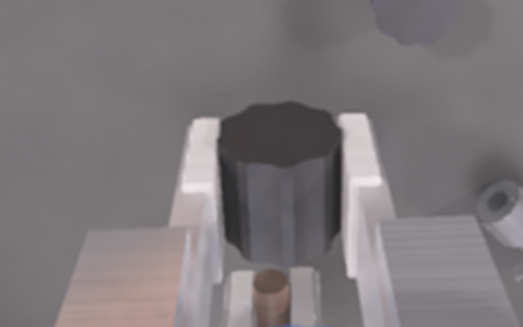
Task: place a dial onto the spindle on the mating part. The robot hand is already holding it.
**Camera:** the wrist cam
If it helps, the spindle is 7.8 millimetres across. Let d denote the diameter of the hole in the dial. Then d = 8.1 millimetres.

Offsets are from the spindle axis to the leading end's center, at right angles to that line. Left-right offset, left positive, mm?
-3.7 mm

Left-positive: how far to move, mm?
3.7 mm

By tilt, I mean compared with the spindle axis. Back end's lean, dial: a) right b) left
a
